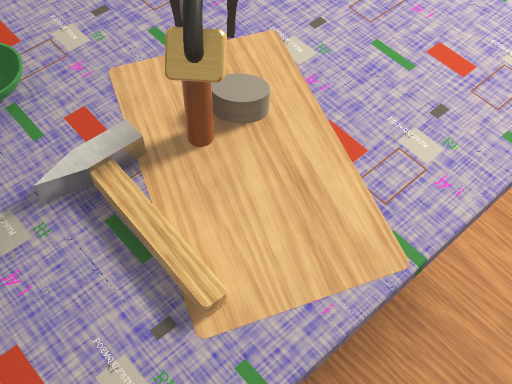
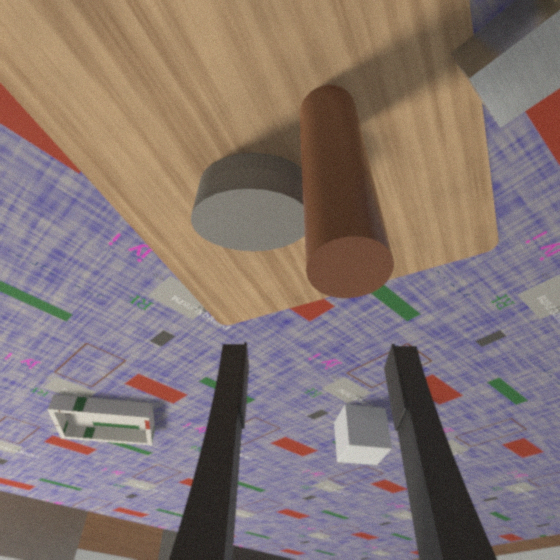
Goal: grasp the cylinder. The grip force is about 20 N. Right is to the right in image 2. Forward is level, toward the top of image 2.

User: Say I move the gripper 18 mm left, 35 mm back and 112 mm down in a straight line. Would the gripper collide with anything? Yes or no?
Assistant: Yes
